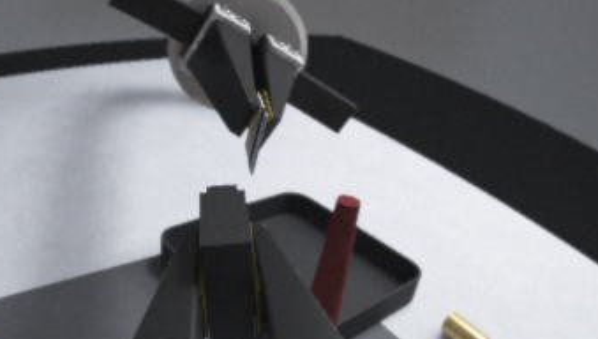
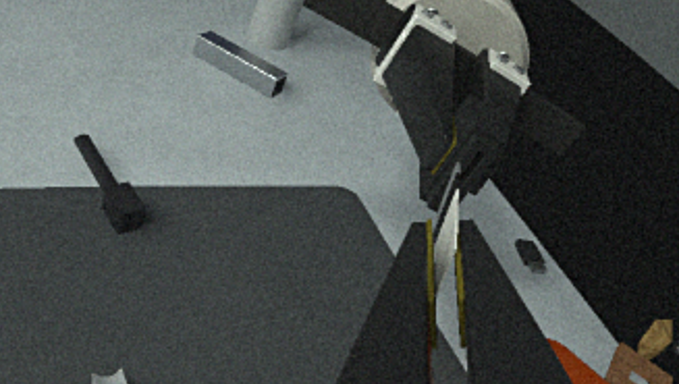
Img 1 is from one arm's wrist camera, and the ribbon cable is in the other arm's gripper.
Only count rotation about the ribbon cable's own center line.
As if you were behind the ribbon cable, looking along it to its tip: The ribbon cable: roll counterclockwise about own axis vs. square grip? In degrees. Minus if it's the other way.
-19

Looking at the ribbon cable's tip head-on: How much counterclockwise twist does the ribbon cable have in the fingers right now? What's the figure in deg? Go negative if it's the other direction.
+19

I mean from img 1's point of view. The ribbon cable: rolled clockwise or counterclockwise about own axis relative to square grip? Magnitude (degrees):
counterclockwise, 19 deg

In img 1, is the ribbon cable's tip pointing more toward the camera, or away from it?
toward

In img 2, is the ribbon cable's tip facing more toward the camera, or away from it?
away

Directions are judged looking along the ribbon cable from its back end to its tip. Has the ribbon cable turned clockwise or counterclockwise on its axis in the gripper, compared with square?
clockwise
